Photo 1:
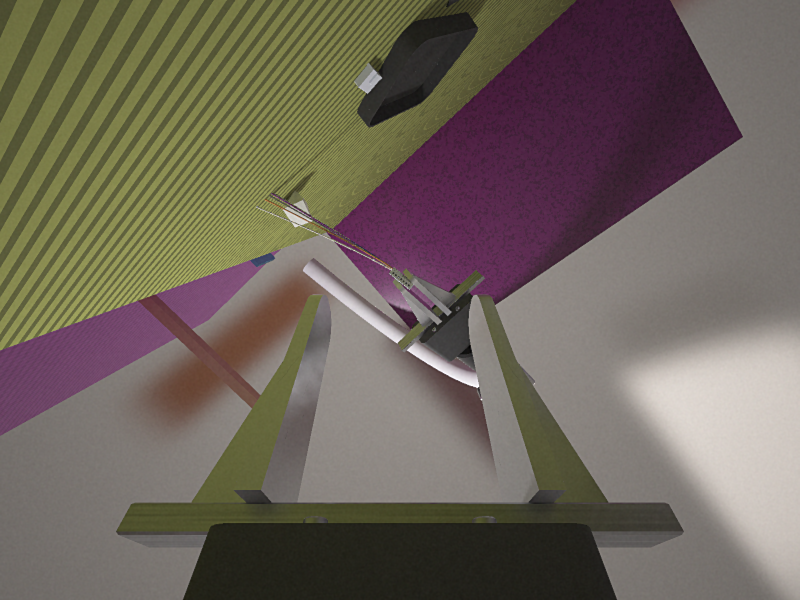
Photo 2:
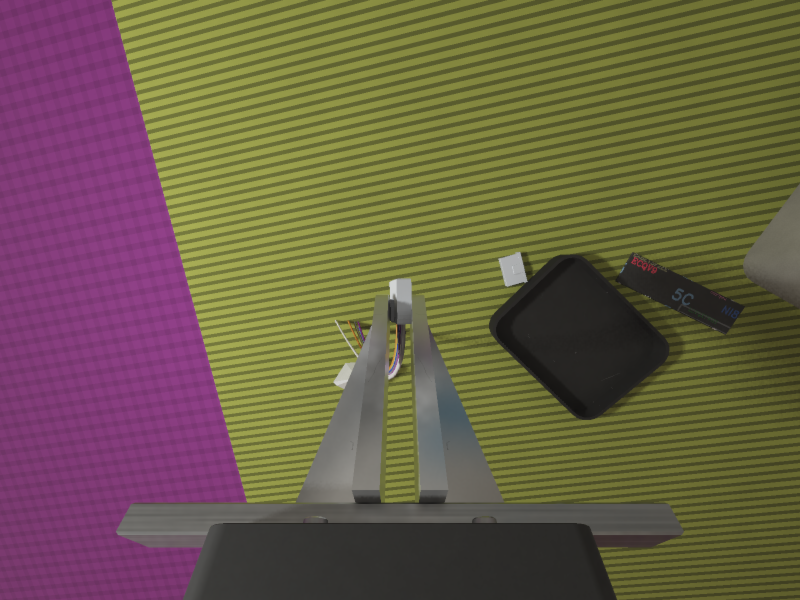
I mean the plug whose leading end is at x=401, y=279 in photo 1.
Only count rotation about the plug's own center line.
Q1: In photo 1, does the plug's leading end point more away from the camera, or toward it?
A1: toward
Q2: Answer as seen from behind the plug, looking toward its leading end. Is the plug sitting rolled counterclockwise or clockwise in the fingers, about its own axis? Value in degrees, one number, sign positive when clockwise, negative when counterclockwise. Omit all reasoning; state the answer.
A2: +8
